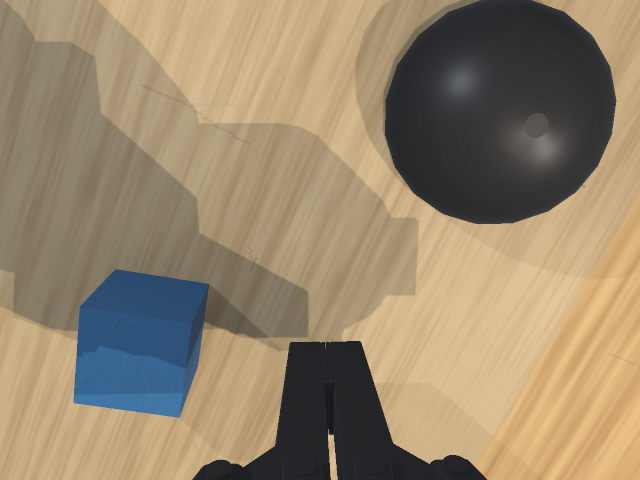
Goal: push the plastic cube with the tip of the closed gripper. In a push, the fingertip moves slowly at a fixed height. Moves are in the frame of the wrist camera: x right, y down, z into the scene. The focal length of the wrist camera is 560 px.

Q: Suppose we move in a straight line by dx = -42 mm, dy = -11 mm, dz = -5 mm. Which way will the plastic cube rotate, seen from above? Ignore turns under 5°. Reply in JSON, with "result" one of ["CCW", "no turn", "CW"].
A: {"result": "CCW"}

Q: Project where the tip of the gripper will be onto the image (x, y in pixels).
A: (169, 330)
